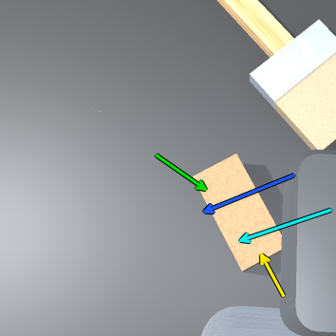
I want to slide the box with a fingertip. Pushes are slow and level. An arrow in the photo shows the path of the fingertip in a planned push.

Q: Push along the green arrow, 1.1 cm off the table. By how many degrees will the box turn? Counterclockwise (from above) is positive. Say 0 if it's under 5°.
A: 0
